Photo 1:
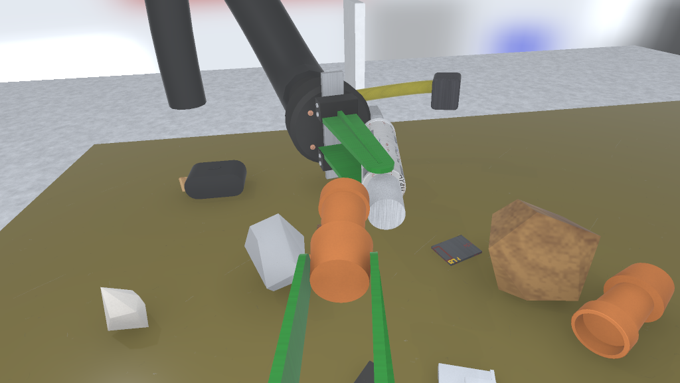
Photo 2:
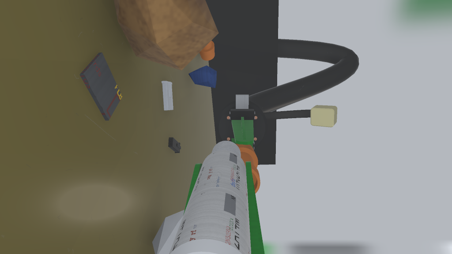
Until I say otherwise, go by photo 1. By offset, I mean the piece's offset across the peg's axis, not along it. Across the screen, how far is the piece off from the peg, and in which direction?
25.4 mm to the left
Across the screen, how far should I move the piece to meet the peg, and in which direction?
25.4 mm to the right
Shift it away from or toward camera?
Away
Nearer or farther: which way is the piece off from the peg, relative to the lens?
Nearer
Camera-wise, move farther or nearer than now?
Farther
